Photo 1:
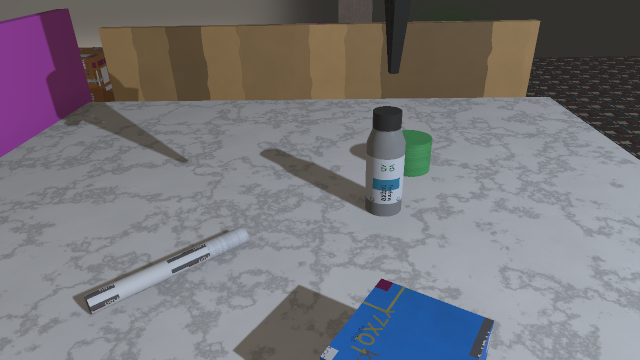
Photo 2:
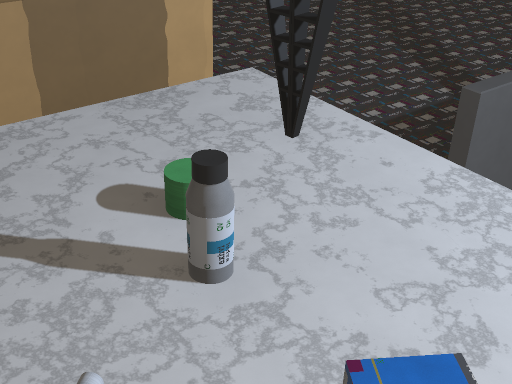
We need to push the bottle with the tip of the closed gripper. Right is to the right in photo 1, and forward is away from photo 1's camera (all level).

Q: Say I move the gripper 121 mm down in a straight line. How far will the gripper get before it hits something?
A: All the way
